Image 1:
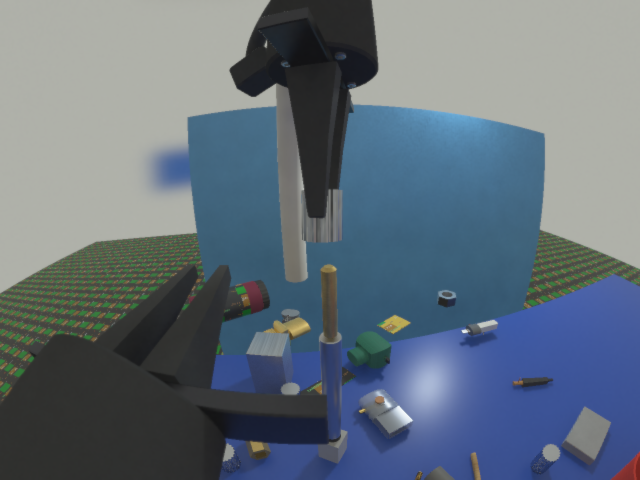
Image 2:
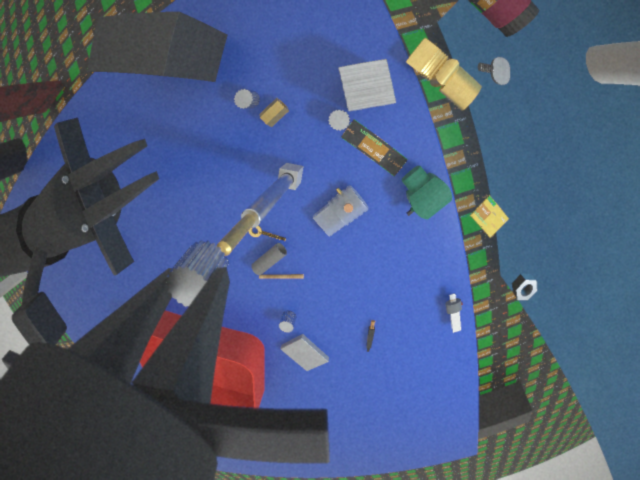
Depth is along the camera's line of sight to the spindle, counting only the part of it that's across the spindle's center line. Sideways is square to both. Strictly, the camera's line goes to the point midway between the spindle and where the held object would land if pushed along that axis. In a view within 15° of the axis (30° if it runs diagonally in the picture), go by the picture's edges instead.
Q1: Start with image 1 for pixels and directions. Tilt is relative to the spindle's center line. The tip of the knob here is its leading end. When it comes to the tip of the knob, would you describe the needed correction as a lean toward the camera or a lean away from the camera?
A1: Away
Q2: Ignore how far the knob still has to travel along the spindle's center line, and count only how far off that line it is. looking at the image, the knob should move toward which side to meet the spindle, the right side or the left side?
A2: the right side
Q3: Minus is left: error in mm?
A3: -2.7 mm
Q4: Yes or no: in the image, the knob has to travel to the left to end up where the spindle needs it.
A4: No
